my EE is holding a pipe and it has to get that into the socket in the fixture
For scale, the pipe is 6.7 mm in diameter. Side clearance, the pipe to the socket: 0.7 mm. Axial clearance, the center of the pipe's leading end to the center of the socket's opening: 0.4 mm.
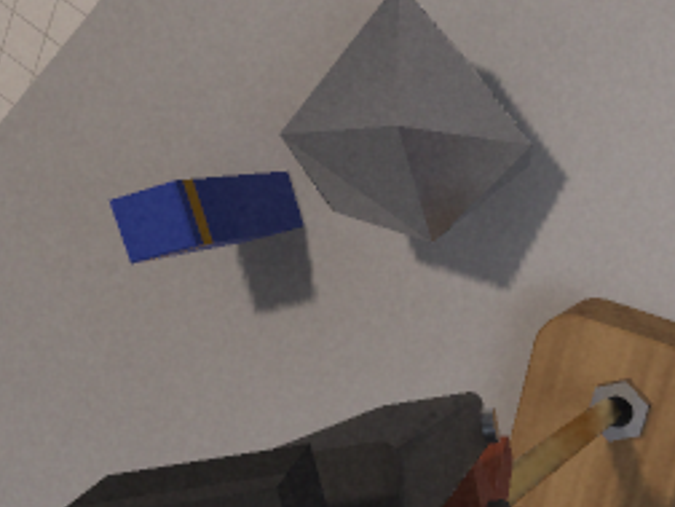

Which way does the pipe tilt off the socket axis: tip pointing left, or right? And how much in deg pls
1 degree right
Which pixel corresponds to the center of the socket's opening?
[617, 411]
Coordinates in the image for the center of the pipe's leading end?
[606, 412]
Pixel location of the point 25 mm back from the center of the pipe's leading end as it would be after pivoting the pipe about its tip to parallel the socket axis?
[578, 442]
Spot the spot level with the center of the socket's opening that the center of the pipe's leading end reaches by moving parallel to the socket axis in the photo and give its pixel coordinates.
[607, 411]
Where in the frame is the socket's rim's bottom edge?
[616, 427]
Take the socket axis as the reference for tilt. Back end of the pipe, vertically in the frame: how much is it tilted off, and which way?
4°, up
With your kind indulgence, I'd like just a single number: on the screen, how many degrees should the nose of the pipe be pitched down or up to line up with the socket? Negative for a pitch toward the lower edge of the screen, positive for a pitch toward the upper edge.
+4°
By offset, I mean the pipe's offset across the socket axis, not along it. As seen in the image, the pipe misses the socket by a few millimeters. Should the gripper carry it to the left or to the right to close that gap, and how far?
To the right, 2.6 mm
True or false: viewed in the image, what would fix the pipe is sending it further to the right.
True
